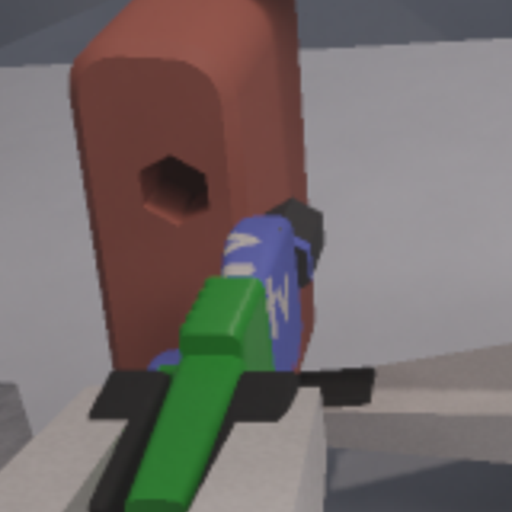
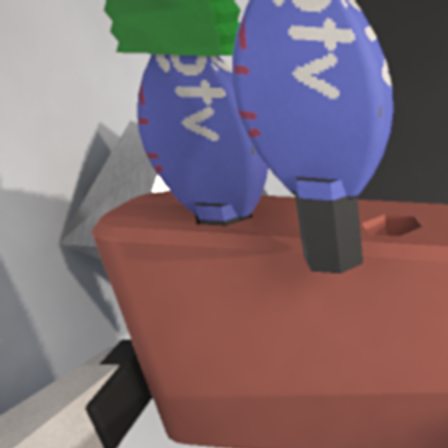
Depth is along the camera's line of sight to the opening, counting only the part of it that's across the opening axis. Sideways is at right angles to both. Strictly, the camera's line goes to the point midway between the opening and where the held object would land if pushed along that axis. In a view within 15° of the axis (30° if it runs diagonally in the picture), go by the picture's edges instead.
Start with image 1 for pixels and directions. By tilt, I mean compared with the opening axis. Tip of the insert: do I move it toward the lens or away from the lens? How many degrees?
Toward the lens, 2°

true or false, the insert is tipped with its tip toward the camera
false

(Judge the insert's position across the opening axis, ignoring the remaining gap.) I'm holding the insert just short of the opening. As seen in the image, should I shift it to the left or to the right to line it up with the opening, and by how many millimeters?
To the left, 16 mm
